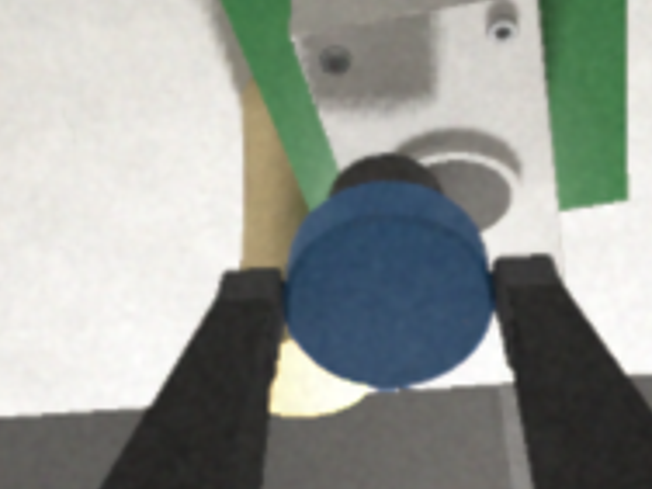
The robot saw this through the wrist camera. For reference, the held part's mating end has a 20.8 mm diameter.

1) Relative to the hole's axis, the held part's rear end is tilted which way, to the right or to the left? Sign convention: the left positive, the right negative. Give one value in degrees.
-1
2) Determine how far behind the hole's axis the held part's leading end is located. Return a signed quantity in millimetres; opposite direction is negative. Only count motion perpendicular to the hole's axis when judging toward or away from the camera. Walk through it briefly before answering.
Leading end at (386, 206), hole at (451, 201)
Gap along the axis ≈ 6.1 mm
Pushed straight in, it lands at (384, 178)
Its miss has a component of 28.3 px toward the viewer
Scale that way ≈ 3.85 px/mm
Offset = 28.3 / 3.85 = 7.4 mm
So: -7.4
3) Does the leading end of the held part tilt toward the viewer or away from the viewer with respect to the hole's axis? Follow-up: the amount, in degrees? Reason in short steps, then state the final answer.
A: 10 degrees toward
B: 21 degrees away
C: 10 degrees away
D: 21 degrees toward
If it were straight, the held part would be seen about 50° from end-on
It's seen about 29° from end-on
Its rear end leans 50 - 29 = 21° toward the viewer, so its leading end points away from the viewer
So: B
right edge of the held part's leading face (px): (444, 201)
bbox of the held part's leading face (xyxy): [327, 153, 444, 256]
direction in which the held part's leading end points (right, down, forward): [-0.02, -0.47, 0.88]
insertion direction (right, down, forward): [-0.04, -0.75, 0.66]
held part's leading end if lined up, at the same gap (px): (454, 229)
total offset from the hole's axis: 13.2 mm
